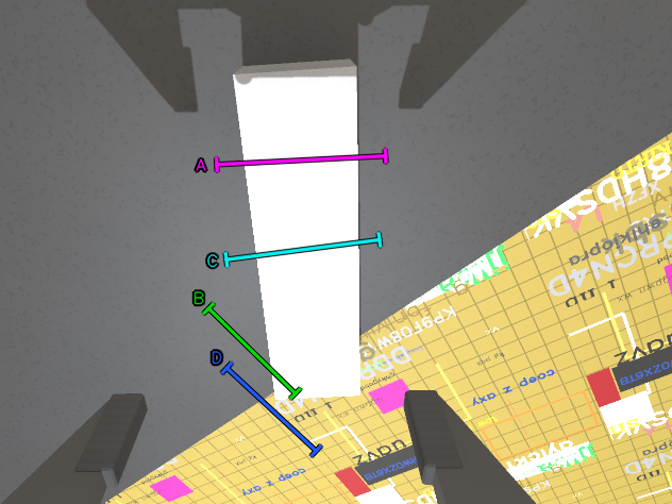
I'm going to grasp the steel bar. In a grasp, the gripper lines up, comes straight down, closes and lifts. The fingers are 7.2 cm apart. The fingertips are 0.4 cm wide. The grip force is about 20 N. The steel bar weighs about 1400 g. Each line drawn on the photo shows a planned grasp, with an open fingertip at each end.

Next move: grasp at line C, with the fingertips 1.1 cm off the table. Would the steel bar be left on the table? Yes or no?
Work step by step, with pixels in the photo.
Open fingertips: (226, 259) and (379, 239)
Way in: clear.
The fingers overlap it by 1.6 cm from their tips.
Width at the pads: 4.3 cm
Once gripped, the pads press on it about 5° from head-on.
Weight: about 1400 g
Center of mass: (308, 250), 0.1 cm horizontally from the middle of where it's gripped
The pads can hold that.
Answer: No
